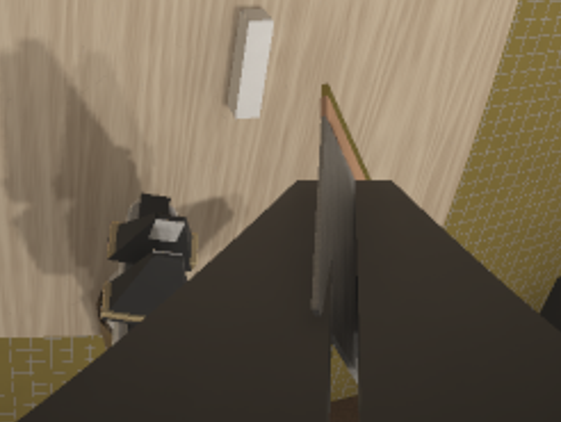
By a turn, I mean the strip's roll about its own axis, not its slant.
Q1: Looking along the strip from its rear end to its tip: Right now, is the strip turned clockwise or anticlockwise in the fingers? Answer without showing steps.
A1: Anticlockwise
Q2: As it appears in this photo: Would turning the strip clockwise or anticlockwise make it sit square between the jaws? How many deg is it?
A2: 20 degrees clockwise
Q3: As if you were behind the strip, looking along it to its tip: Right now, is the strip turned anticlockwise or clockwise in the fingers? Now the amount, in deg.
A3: 20 degrees anticlockwise
